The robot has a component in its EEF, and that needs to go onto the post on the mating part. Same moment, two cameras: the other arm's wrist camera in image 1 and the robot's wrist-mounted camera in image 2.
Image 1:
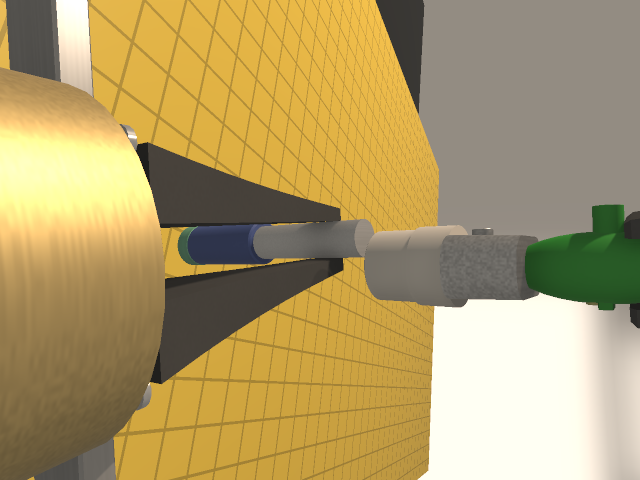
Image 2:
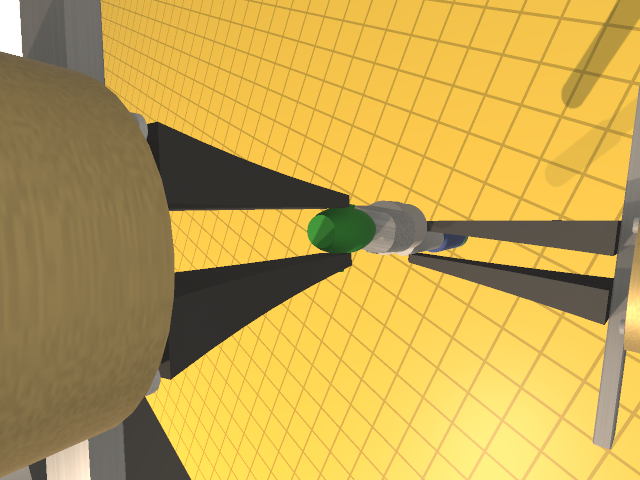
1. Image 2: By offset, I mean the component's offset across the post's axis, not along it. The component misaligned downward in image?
No
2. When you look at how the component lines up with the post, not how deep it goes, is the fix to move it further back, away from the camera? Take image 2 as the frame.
Yes
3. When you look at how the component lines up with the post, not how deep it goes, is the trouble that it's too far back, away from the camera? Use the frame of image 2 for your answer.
No
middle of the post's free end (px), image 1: (365, 238)
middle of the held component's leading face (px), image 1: (381, 265)
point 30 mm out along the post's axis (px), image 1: (460, 234)
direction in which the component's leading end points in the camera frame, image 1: [-0.80, 0.04, 0.60]
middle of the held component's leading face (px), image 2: (405, 226)
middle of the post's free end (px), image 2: (402, 242)
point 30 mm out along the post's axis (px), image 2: (373, 247)
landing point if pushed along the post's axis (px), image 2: (411, 226)
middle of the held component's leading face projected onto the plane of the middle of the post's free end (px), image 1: (360, 265)
